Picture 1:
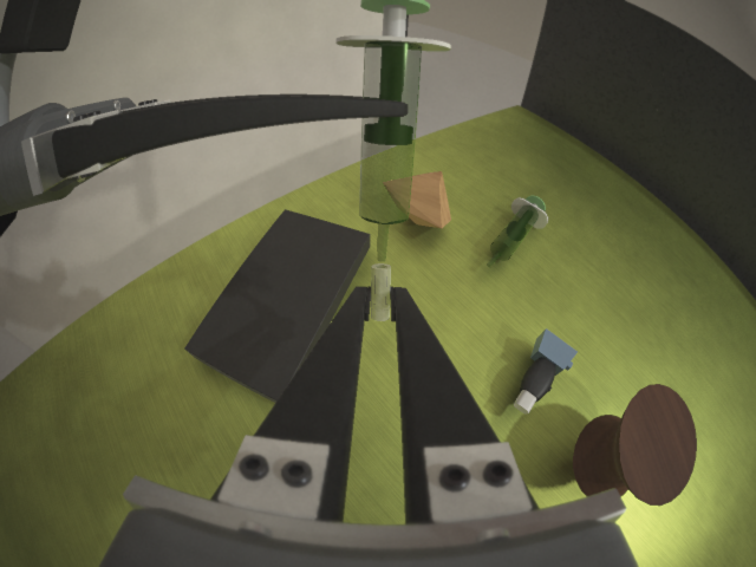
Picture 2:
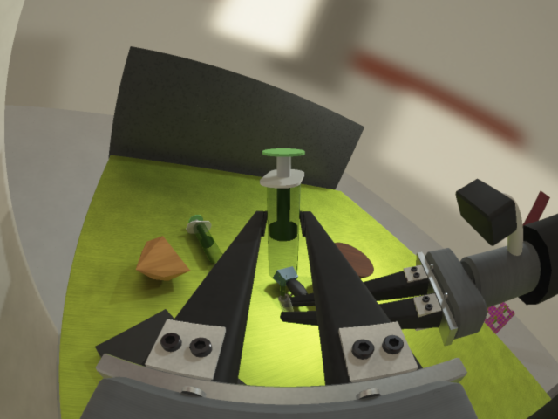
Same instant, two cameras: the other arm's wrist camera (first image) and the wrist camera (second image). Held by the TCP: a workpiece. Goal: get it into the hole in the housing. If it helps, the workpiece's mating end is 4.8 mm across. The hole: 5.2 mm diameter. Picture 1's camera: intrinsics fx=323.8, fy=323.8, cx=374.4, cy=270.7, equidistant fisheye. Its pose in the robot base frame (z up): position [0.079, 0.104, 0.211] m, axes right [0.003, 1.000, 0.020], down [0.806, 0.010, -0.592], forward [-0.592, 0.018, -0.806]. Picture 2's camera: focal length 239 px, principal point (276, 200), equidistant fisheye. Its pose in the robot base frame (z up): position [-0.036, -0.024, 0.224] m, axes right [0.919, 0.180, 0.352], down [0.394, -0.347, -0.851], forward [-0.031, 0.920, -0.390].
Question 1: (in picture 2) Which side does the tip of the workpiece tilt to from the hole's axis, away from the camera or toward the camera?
away
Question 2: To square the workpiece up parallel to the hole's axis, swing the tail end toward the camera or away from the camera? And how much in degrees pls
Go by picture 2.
away, 3.7°
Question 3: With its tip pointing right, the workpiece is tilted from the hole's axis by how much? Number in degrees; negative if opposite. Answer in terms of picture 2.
-13.3
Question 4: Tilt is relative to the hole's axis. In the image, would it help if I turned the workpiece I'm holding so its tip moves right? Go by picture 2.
Yes
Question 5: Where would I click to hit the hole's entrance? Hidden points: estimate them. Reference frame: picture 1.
(381, 266)
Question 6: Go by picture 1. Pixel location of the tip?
(381, 259)
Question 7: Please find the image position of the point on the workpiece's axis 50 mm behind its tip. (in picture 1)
(387, 146)
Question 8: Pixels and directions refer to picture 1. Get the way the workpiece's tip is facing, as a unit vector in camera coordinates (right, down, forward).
[-0.04, 0.85, 0.53]
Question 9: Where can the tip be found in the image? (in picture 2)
(282, 294)
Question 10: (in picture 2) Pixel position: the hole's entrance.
(283, 297)
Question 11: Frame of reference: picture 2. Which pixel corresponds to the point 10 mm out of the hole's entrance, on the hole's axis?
(280, 288)
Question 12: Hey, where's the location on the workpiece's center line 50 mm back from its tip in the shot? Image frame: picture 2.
(283, 237)
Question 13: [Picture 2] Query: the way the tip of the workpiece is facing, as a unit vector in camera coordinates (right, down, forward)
[0.00, 0.94, 0.33]
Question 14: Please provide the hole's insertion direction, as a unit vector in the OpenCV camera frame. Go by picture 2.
[0.24, 0.92, 0.30]
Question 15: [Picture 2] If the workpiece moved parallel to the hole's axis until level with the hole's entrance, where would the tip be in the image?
(283, 297)
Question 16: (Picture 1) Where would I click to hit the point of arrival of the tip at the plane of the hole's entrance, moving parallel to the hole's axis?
(381, 266)
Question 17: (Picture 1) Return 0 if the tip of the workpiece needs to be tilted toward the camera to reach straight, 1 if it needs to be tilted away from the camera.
0
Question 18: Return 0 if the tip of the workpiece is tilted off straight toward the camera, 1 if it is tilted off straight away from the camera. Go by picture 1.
1
